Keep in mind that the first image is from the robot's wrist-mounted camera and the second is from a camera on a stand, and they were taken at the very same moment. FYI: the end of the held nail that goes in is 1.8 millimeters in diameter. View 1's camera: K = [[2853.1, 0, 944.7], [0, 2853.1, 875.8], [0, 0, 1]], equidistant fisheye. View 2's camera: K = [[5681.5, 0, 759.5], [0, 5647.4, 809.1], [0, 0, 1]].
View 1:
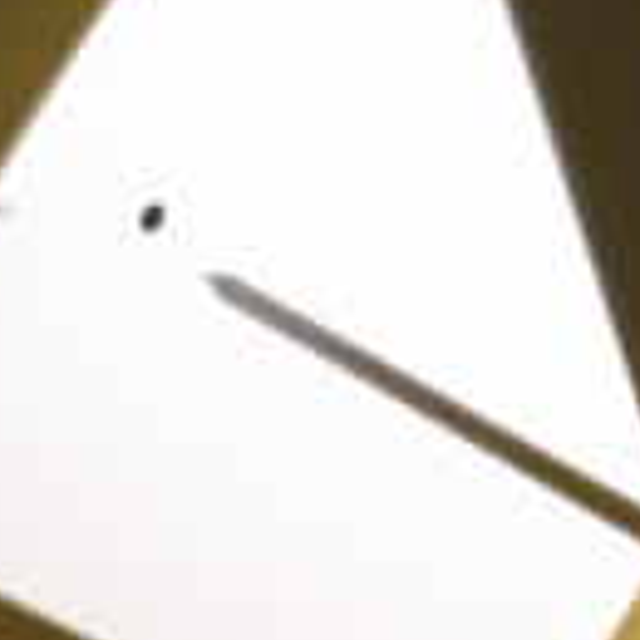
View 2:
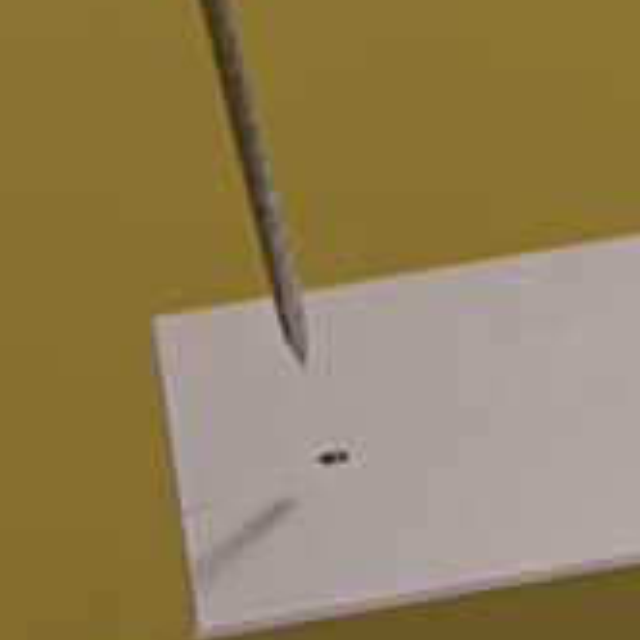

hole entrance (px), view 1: [152, 217]
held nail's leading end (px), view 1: [201, 273]
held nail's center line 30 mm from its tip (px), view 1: [523, 456]
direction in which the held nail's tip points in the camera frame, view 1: [-0.70, -0.44, 0.57]
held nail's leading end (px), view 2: [304, 368]
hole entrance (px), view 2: [333, 457]
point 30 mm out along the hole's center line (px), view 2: [261, 47]
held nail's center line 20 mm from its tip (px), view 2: [237, 96]
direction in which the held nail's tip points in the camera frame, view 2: [0.18, 0.85, 0.49]
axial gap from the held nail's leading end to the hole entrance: 8 mm
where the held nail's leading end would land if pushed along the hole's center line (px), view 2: [322, 468]
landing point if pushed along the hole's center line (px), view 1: [129, 233]

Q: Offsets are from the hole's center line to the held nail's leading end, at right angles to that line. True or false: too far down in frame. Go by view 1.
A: True

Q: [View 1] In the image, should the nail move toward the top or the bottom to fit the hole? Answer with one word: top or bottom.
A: top

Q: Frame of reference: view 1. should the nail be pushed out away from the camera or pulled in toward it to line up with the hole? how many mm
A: pushed out away from the camera, 1 mm

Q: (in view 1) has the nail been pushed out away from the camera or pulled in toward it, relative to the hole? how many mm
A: pulled in toward the camera, 1 mm

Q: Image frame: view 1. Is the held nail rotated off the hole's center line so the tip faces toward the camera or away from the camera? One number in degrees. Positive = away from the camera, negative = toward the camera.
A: 4

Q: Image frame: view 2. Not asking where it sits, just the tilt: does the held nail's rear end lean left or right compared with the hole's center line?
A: left
